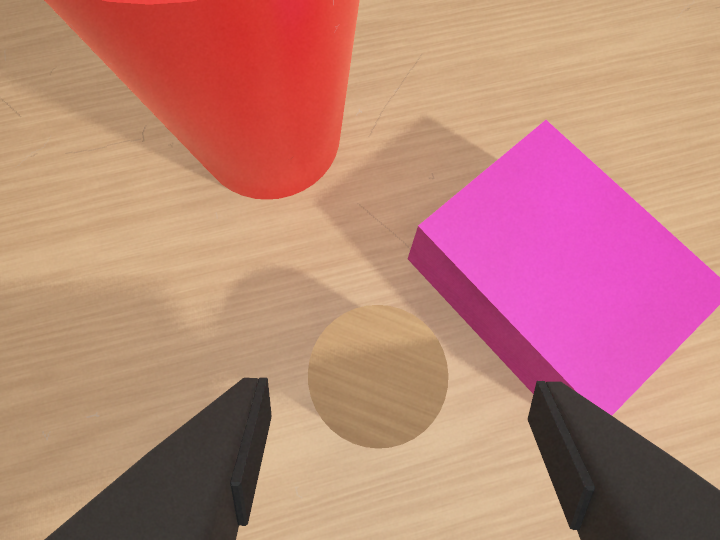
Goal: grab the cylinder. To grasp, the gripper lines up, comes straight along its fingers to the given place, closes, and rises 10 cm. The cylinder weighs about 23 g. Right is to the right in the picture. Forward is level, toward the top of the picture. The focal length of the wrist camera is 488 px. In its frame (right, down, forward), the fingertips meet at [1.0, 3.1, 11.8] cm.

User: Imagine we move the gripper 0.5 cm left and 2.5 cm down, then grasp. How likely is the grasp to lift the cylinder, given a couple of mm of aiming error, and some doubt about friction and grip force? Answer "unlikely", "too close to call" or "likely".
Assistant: likely
